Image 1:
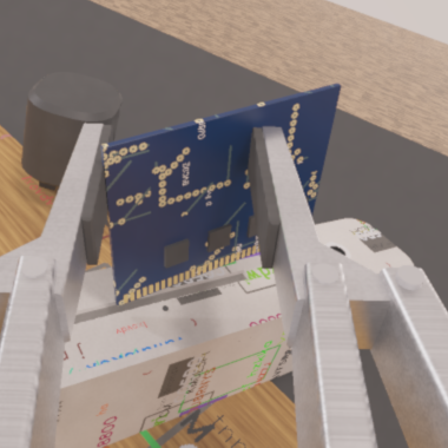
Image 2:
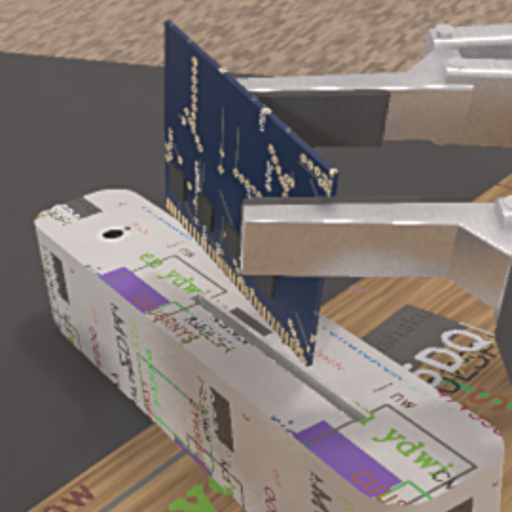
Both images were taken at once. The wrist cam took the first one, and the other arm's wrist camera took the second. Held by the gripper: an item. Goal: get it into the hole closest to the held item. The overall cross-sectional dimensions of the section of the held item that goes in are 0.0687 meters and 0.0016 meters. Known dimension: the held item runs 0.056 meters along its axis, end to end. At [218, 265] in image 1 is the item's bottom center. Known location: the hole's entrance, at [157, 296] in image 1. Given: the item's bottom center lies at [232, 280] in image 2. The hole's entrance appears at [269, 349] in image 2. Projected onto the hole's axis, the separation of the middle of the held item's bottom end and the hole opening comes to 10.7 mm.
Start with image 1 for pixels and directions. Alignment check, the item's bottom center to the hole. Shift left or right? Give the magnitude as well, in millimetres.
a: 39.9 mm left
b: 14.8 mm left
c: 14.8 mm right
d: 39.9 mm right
b

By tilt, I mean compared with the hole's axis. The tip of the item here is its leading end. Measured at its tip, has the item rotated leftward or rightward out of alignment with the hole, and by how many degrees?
Rightward, 11°

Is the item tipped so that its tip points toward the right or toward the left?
Its tip points toward the right.

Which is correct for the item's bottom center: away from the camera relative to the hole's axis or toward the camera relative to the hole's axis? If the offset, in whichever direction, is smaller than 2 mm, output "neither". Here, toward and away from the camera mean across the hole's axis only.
Away

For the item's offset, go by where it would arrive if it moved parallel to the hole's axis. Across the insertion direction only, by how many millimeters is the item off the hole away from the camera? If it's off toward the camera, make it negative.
+11.0 mm

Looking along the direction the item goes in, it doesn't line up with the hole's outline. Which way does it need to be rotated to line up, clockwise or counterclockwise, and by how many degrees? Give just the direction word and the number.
counterclockwise 3

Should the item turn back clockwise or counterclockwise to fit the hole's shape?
counterclockwise

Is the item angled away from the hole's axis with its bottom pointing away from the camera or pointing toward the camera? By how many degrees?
Away, 9 deg

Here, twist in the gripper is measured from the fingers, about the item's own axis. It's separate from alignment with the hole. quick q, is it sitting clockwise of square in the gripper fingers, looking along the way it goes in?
no

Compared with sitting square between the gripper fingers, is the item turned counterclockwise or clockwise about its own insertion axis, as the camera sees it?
Counterclockwise
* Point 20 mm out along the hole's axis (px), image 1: [172, 248]
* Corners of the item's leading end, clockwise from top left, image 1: [119, 301], [302, 231], [305, 234], [121, 305]
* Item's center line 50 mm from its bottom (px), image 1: [230, 132]
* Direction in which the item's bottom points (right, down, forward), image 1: [-0.01, 0.80, 0.60]
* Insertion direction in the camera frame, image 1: [-0.23, 0.83, 0.51]
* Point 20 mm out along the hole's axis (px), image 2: [264, 278]
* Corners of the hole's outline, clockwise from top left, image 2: [189, 295], [198, 292], [367, 414], [356, 420]
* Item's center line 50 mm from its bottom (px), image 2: [242, 113]
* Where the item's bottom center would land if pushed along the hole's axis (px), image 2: [236, 315]
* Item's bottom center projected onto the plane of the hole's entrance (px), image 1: [209, 290]

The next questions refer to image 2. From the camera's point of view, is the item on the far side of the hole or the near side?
The far side

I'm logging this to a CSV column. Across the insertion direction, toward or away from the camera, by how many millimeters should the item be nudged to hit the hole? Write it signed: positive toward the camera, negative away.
16.7
